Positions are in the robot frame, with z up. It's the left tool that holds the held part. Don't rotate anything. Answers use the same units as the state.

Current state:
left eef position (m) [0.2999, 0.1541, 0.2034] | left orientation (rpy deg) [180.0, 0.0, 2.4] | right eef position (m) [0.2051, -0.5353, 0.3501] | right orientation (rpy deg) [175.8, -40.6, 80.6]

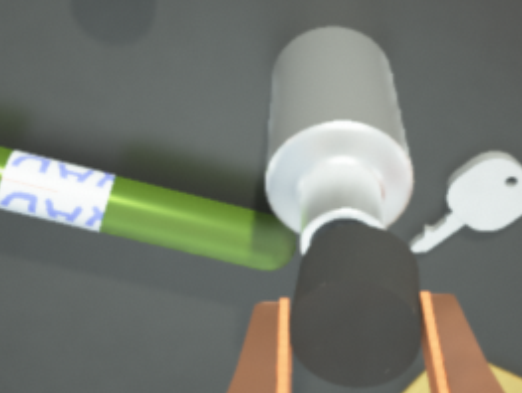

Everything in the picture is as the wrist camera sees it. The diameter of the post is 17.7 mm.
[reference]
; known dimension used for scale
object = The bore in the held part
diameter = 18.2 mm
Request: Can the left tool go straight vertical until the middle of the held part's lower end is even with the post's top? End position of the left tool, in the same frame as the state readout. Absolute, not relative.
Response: [0.2999, 0.1541, 0.1883]
